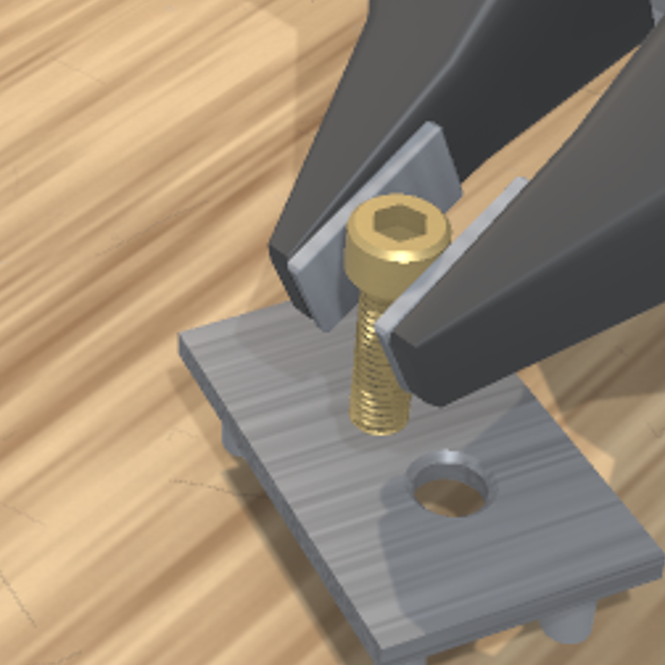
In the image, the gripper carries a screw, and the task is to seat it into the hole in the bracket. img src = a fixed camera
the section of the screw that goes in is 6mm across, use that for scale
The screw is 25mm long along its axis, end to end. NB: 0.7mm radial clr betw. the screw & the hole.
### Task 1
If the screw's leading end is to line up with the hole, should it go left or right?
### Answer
Right

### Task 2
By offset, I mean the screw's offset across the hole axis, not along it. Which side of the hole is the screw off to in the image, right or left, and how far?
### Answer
Left, 8 mm

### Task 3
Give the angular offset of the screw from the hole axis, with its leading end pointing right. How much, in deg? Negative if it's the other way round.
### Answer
-1

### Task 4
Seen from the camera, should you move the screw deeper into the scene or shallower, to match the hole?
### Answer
Shallower

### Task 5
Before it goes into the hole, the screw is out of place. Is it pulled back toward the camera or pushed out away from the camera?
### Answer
Pushed out
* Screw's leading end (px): [378, 415]
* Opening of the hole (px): [451, 483]
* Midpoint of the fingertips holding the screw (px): [348, 330]
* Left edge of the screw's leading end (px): [348, 411]
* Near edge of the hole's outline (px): [448, 510]
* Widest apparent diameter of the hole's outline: 76 px
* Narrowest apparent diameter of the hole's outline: 53 px
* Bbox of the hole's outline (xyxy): [413, 456, 488, 510]
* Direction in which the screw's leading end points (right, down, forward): [0.07, 0.75, 0.66]
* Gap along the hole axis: 6 mm
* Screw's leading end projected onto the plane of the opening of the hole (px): [374, 459]
